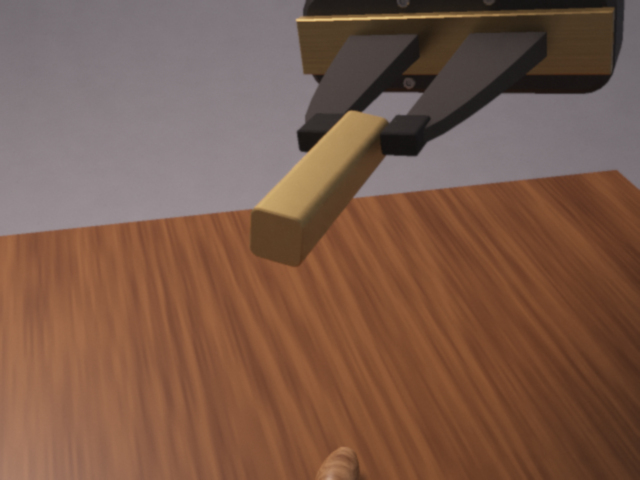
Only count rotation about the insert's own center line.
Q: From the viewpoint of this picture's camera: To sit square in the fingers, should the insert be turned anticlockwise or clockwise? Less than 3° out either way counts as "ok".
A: Anticlockwise
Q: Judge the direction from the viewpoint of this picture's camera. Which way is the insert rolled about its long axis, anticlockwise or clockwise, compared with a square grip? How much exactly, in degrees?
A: Clockwise, 12°
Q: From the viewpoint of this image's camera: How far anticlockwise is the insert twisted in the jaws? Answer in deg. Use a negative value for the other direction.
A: -12
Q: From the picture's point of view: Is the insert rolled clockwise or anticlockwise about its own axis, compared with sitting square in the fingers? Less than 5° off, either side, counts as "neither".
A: Clockwise
